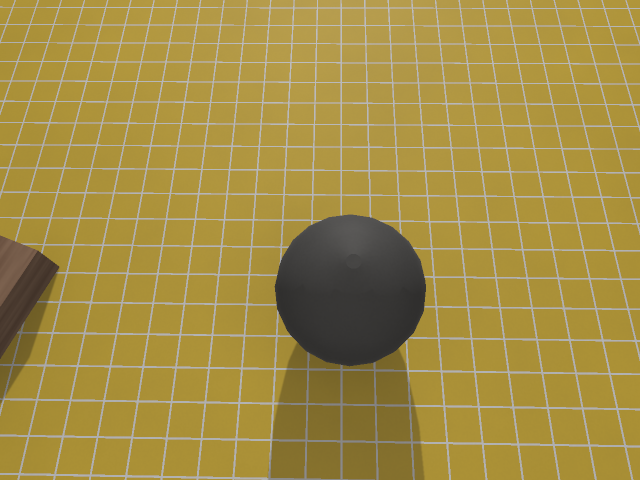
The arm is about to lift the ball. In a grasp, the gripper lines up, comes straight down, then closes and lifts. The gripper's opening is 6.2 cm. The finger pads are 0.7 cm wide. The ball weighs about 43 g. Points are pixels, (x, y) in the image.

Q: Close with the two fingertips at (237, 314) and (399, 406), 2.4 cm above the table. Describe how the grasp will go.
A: A finger catches its edge, and pushes it aside.
